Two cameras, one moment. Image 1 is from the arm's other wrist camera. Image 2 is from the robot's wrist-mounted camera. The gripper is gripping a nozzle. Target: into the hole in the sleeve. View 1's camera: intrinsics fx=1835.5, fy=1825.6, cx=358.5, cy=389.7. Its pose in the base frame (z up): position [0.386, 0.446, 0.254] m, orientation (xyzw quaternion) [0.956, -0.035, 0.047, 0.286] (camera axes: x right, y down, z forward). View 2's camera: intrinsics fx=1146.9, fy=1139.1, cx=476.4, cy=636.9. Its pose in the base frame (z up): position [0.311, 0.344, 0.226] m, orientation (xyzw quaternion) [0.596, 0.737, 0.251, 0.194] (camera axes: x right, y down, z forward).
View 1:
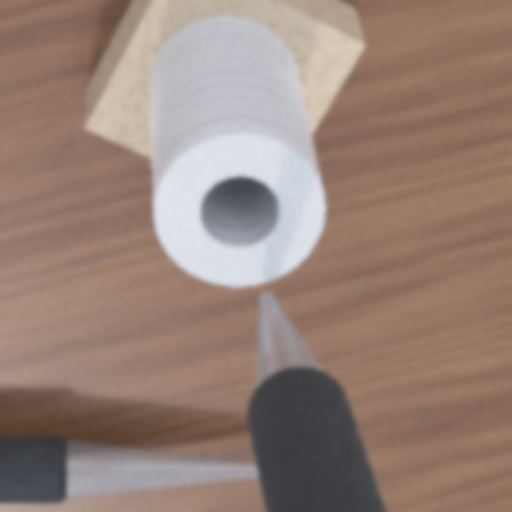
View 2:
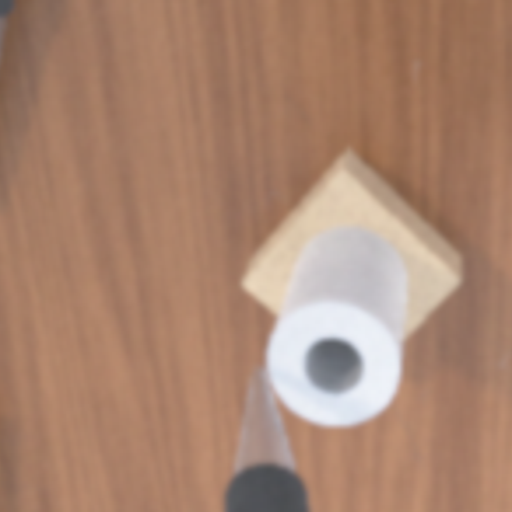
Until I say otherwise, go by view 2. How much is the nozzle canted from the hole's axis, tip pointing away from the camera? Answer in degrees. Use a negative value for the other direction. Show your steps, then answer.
If it were straight, the nozzle would be seen about 26° from end-on
It's seen about 28° from end-on
Its back end leans 28 - 26 = 2° away from the camera, so its tip points toward the camera
Answer: -2
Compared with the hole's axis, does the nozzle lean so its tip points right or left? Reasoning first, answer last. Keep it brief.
Tip at [259, 371]
30 mm back along its center line: [265, 473]
If it were straight, that would be at [229, 461]
The difference has a component of 38.0 px right
At about 7.38 px/mm, that's 38.0 / 7.38 = 5.1 mm
Its back end leans asin(5.1 / 30) = 10° that way, so its tip points left
Answer: left
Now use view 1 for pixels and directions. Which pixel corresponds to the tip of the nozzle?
[266, 298]
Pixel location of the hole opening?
[239, 212]
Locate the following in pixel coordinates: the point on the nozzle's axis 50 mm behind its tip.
[313, 469]
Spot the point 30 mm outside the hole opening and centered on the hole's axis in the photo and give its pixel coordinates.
[255, 337]
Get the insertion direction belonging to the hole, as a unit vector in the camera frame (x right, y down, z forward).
[-0.11, -0.54, 0.83]
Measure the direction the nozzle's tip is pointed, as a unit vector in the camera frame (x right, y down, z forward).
[-0.14, -0.39, 0.91]
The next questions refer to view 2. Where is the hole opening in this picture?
[333, 366]
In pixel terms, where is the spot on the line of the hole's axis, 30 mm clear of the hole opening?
[315, 453]
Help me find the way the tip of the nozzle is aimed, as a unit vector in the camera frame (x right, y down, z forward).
[-0.17, -0.65, 0.74]
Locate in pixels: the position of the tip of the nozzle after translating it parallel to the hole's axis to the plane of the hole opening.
[260, 366]
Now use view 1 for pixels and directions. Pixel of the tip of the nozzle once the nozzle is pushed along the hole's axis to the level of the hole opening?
[265, 290]
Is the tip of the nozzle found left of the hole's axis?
no
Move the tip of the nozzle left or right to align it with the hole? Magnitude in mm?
left, 1.9 mm
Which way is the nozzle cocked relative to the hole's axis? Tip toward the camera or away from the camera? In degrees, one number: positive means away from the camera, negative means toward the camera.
10
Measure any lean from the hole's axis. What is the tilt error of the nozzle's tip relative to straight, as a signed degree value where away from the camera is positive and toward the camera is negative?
+10°
